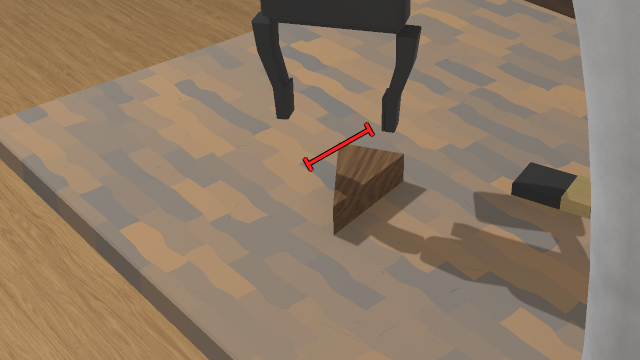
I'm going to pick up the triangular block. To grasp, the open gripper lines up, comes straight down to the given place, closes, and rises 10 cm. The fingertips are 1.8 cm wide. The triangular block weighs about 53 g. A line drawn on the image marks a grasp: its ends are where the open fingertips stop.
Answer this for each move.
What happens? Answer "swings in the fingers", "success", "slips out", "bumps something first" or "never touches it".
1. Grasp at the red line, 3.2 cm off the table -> never touches it
